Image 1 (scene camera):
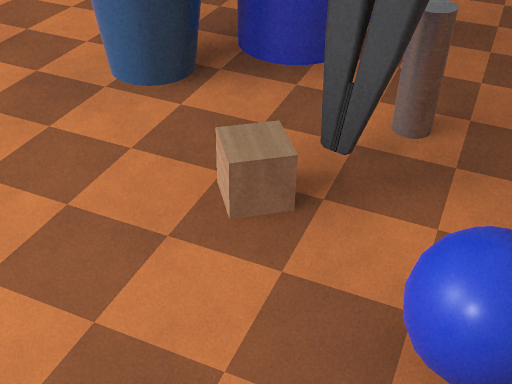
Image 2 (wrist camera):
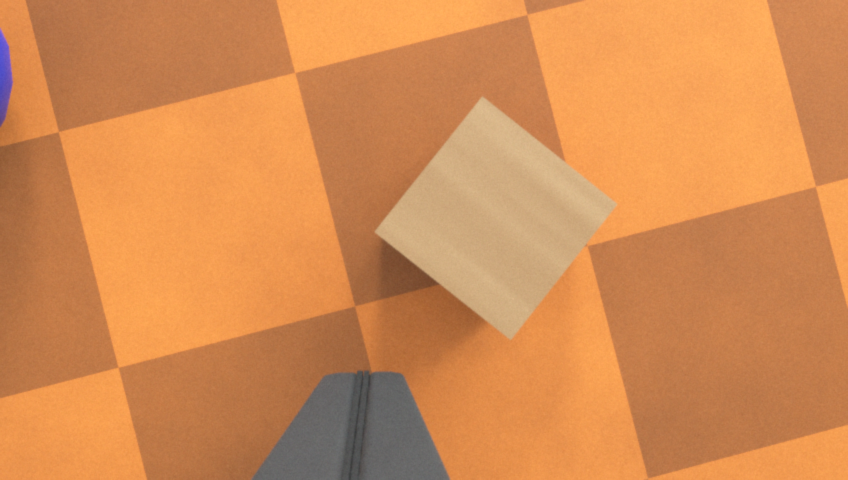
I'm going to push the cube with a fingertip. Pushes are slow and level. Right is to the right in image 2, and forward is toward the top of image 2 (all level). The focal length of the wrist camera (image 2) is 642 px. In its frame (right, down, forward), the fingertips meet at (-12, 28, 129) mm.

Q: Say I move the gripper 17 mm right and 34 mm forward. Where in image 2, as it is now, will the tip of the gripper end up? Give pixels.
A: (449, 209)

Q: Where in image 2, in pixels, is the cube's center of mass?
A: (486, 221)

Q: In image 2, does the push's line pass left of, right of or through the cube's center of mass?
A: Left of it

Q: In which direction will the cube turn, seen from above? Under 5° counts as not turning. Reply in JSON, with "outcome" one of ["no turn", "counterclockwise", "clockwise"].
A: {"outcome": "clockwise"}

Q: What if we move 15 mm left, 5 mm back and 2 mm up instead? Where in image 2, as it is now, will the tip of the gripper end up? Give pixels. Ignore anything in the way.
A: (289, 408)
